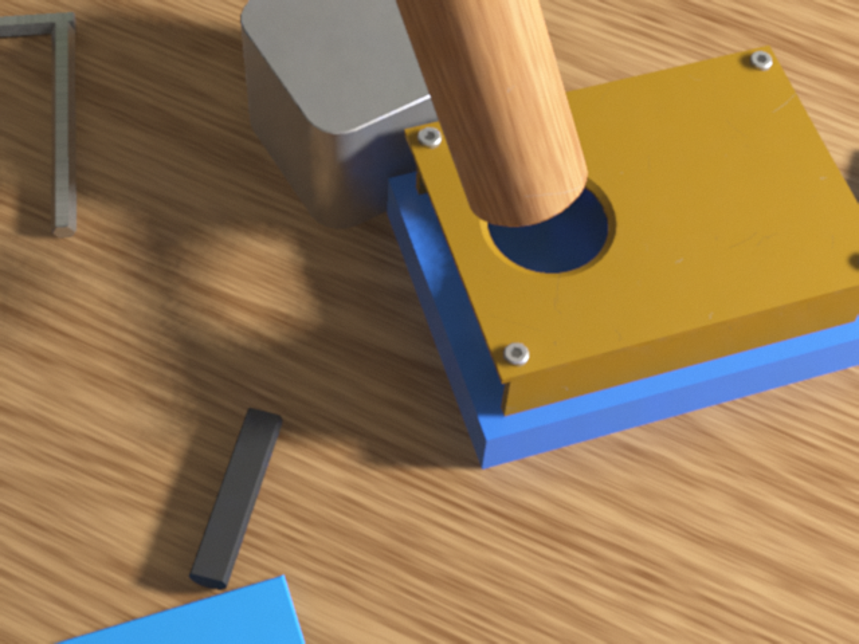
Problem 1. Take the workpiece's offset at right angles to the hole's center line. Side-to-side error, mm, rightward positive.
-6.2 mm
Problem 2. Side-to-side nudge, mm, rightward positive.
6.2 mm
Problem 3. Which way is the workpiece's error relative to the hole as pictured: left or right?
Left
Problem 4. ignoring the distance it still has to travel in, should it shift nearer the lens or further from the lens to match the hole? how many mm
further from the lens, 10.6 mm
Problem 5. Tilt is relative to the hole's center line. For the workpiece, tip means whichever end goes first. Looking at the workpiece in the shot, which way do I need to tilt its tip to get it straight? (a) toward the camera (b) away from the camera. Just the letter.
b
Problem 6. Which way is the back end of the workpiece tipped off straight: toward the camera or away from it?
The back end is tipped away from the camera.
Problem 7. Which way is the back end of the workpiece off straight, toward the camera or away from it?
Away from the camera, by 13°.
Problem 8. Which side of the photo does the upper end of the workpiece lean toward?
The left.
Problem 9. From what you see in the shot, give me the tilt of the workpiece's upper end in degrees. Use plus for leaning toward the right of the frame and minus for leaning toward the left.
-22°
